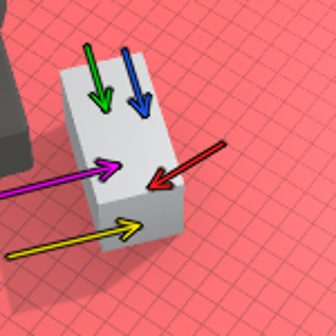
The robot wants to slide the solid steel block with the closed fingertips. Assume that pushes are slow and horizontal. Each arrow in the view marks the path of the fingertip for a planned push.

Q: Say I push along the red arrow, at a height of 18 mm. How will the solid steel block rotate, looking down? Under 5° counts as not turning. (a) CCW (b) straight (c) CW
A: c
